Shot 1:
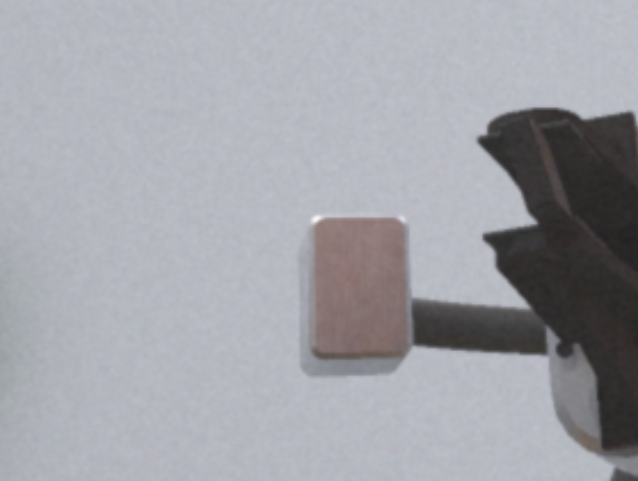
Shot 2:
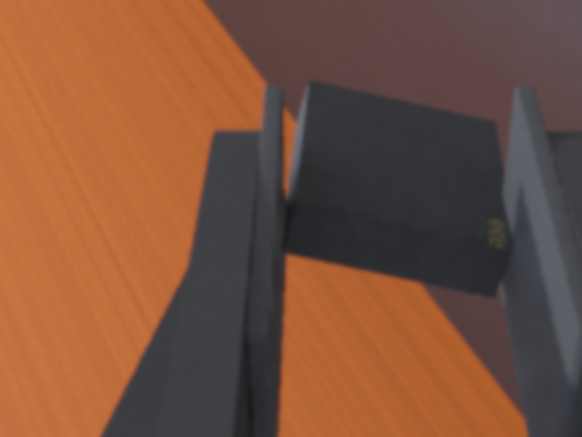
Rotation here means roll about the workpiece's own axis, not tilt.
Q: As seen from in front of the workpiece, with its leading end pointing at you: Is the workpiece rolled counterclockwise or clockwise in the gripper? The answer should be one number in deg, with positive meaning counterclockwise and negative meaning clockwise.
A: 13
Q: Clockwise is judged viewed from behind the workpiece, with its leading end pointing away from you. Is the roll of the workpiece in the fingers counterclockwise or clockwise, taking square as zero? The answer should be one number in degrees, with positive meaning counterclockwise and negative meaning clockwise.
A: -13
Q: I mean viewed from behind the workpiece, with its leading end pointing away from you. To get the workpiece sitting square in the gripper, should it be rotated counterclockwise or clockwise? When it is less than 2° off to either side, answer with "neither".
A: counterclockwise
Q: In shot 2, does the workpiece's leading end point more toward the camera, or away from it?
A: away
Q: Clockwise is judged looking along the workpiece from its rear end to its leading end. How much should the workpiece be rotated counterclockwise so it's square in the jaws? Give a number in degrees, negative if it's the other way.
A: 13
